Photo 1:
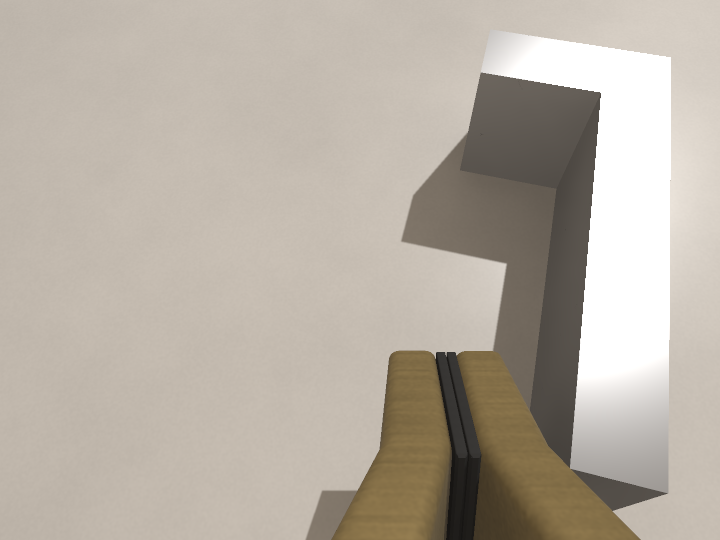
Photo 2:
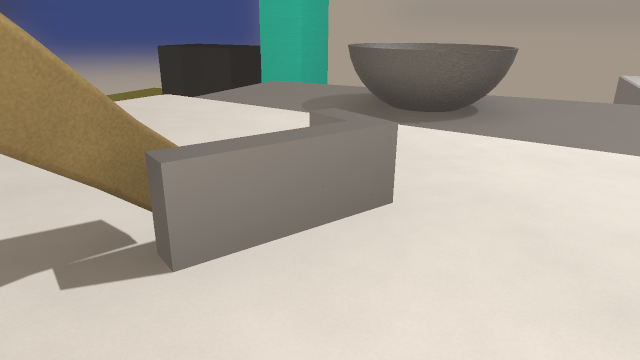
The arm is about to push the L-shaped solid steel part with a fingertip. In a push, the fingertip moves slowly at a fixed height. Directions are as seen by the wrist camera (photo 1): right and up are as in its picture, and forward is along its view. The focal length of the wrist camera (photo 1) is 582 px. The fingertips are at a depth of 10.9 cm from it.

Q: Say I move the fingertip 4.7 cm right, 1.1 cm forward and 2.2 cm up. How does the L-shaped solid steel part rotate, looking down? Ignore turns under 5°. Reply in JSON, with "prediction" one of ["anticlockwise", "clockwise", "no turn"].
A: {"prediction": "anticlockwise"}

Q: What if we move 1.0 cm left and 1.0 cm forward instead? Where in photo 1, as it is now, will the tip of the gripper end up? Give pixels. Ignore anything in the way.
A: (384, 393)

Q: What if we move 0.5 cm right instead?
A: (467, 405)
